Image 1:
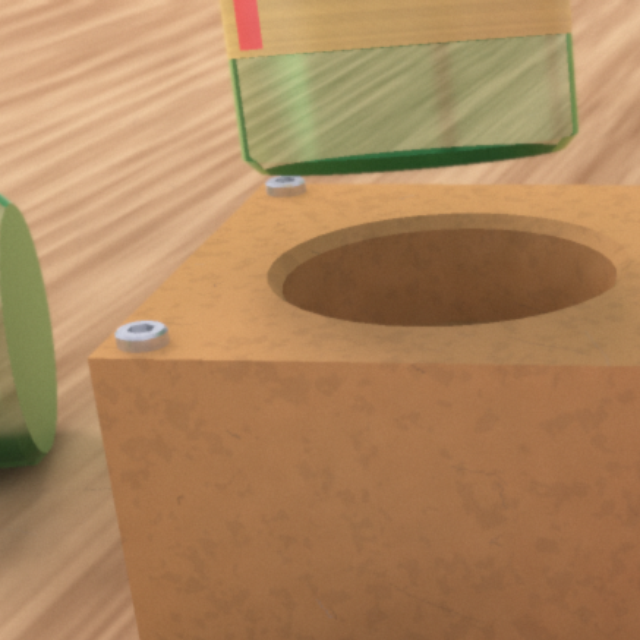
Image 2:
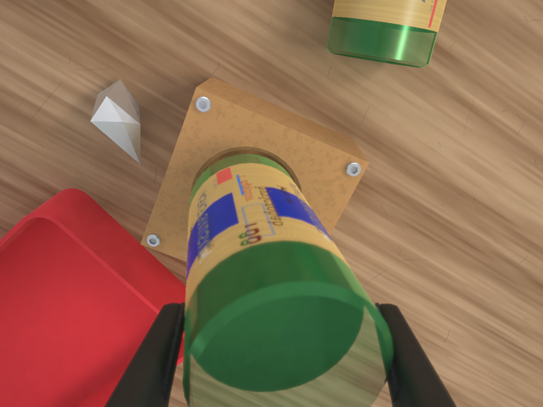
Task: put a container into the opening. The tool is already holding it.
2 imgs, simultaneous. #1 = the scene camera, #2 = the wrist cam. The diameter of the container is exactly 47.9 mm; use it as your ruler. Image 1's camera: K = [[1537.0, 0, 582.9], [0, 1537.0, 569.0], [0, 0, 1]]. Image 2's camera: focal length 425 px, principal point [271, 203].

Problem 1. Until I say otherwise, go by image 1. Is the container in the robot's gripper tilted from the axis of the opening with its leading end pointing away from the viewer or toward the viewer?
Toward

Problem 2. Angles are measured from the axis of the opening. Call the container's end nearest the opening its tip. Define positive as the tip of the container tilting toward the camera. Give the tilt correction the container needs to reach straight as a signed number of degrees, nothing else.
-10

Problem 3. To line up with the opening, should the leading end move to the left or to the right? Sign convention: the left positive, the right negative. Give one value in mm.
-4.3

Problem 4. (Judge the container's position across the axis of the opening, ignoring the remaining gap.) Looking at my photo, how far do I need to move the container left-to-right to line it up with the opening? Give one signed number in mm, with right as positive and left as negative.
+4.3 mm

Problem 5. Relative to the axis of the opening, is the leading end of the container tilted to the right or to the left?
Right

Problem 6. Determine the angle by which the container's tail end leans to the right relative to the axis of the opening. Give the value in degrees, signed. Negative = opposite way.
-2
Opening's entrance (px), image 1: [450, 264]
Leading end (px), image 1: [413, 158]
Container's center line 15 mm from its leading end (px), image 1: [402, 48]
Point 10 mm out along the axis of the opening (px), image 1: [445, 197]
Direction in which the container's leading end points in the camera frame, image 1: [0.07, 0.94, 0.33]
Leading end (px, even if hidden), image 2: [244, 205]
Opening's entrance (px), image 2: [246, 201]
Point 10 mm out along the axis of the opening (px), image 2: [244, 209]
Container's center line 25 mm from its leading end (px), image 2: [251, 229]
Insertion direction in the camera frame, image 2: [0.02, -0.37, 0.93]
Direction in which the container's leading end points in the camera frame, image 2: [-0.16, -0.37, 0.91]
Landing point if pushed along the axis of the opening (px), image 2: [247, 193]
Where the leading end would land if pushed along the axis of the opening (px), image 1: [421, 266]

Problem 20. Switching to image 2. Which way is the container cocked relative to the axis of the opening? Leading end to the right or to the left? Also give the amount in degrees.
Left, 10°

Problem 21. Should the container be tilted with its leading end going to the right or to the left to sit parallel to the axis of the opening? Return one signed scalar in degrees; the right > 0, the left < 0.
10
